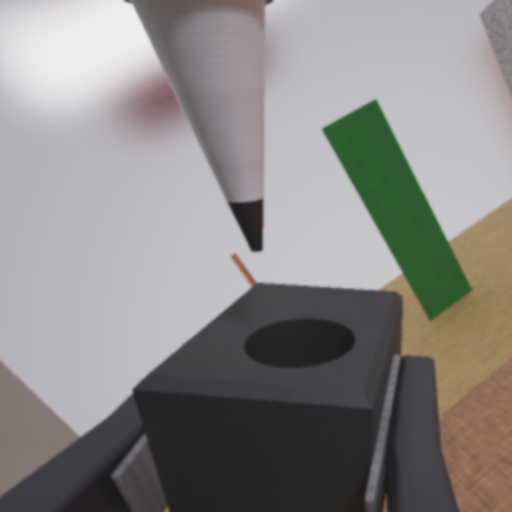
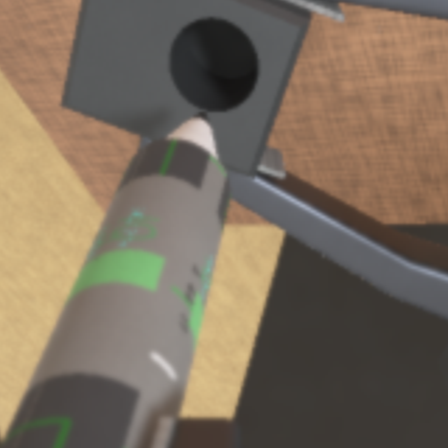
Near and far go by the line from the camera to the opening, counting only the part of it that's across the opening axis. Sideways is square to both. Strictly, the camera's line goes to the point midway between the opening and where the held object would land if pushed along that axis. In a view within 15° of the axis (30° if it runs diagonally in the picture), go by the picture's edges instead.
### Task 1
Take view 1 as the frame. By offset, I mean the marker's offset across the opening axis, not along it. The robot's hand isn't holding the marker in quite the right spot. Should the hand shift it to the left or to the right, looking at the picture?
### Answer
It should shift it to the right.
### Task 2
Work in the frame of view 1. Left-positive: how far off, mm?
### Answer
5 mm
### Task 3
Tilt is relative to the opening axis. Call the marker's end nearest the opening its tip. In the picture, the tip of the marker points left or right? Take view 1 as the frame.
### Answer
right
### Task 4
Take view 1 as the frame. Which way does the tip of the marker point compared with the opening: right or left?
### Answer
Right
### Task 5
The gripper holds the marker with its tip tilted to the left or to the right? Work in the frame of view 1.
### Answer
The tip is tilted to the right.
